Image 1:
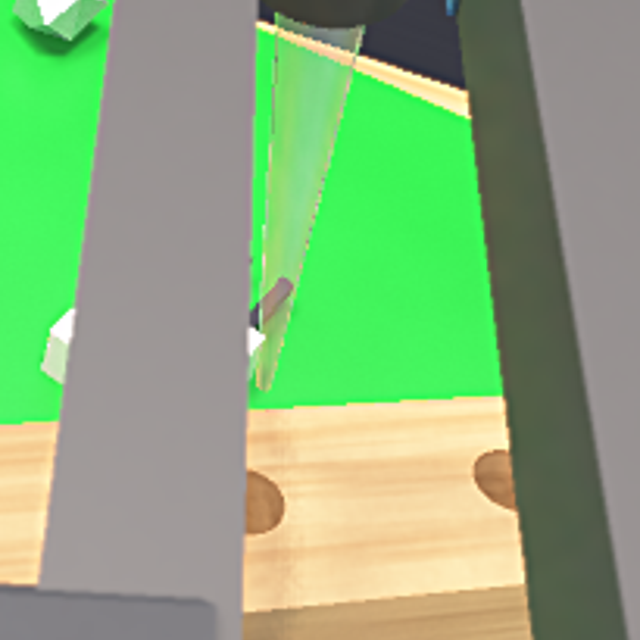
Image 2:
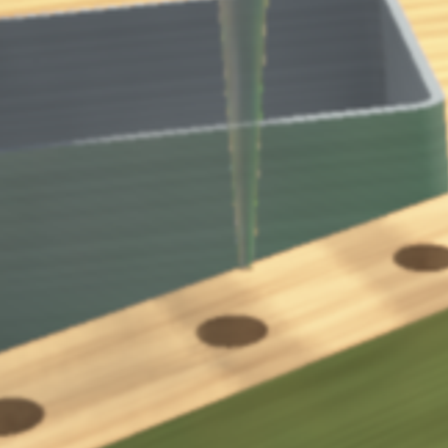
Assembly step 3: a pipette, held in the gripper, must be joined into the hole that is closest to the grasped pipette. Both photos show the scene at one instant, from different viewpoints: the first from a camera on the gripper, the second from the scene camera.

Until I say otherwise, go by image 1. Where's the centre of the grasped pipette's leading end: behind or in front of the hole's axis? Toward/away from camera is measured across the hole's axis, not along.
behind
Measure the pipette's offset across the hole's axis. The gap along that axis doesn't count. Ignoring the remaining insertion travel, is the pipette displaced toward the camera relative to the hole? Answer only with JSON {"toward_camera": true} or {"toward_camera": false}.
{"toward_camera": false}
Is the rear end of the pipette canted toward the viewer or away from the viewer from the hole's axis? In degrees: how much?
12° toward
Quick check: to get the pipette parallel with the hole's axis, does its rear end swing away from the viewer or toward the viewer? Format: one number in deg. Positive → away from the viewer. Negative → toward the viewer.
+12
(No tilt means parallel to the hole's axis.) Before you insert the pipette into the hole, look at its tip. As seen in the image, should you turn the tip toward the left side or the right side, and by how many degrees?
The left side, 3 degrees
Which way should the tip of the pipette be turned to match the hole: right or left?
Left
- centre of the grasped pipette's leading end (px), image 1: (263, 384)
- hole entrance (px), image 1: (244, 500)
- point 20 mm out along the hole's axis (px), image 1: (286, 338)
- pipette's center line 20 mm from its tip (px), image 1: (285, 243)
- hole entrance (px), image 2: (231, 331)
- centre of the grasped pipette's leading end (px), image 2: (246, 269)
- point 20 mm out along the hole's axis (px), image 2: (224, 162)
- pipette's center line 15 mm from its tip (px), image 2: (244, 128)
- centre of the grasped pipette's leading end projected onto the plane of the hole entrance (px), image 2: (249, 350)
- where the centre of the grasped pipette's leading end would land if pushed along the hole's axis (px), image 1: (244, 459)
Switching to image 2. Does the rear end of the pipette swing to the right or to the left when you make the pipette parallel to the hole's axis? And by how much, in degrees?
1° left
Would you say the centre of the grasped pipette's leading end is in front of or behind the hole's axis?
in front
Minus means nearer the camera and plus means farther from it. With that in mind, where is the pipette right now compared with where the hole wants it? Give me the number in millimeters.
-4.8 mm
